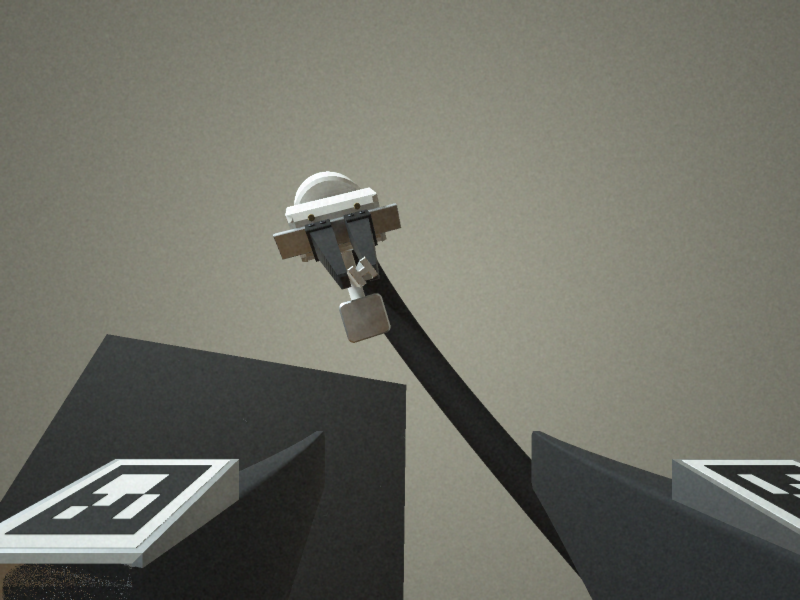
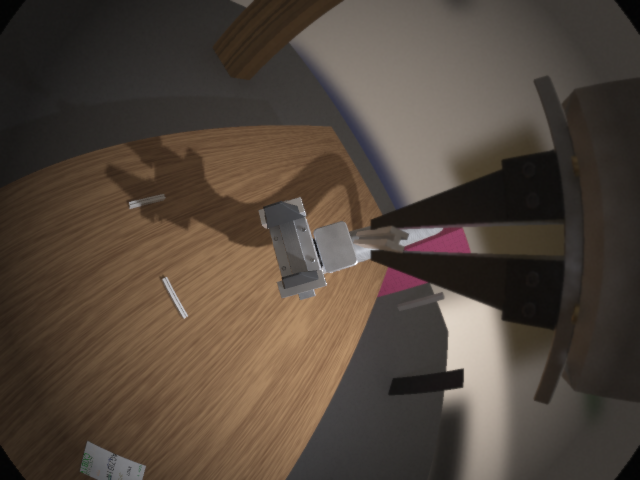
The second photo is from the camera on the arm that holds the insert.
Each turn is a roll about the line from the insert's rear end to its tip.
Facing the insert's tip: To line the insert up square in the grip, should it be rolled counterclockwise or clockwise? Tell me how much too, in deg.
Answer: clockwise, 21°
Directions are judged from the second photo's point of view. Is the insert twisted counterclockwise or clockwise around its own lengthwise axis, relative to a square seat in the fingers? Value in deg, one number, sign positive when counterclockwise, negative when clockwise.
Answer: -21
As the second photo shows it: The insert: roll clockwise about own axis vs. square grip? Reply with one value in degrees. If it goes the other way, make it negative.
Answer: 21
